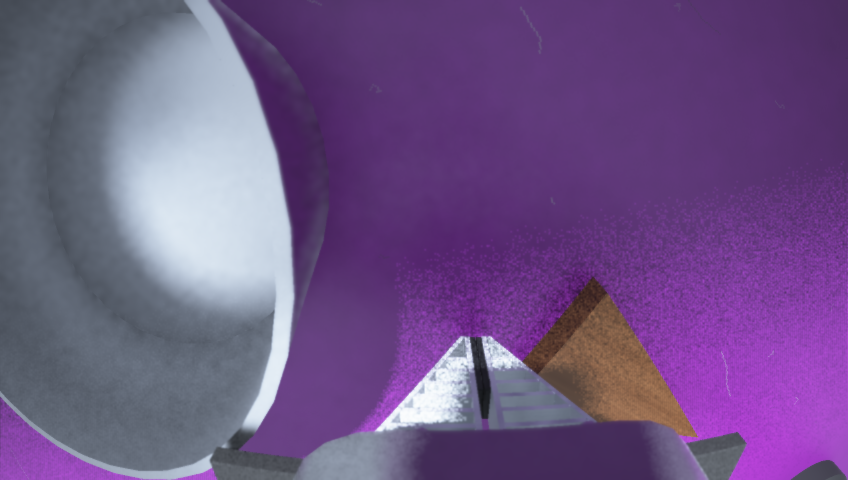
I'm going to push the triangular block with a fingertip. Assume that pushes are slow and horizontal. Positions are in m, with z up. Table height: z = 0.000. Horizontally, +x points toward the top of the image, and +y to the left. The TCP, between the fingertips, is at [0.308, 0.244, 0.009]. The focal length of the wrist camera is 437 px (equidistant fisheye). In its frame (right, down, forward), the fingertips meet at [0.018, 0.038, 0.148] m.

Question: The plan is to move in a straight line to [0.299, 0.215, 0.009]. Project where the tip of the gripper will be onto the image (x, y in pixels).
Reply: [550, 368]

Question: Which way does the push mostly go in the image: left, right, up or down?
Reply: right

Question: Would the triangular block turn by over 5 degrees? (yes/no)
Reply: no
